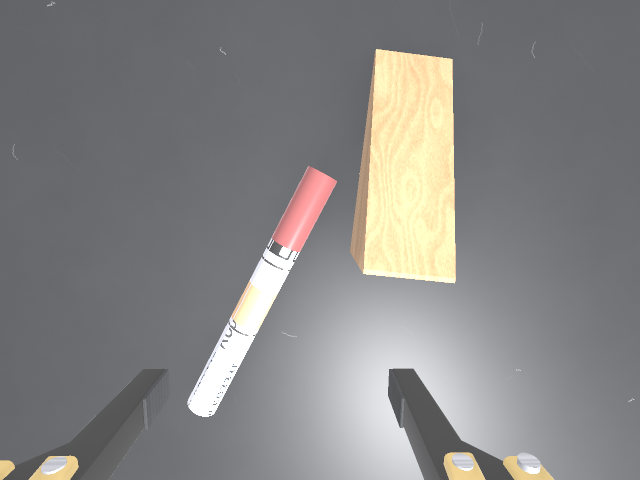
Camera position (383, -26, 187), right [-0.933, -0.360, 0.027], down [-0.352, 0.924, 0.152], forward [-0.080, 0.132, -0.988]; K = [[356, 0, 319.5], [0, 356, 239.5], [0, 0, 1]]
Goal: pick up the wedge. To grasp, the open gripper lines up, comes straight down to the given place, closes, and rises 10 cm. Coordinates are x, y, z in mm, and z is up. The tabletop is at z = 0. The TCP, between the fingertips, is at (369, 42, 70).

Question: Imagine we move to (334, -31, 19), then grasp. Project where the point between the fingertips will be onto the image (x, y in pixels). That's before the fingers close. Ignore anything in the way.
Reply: (410, 211)

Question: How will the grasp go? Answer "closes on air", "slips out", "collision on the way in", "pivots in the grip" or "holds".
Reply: holds
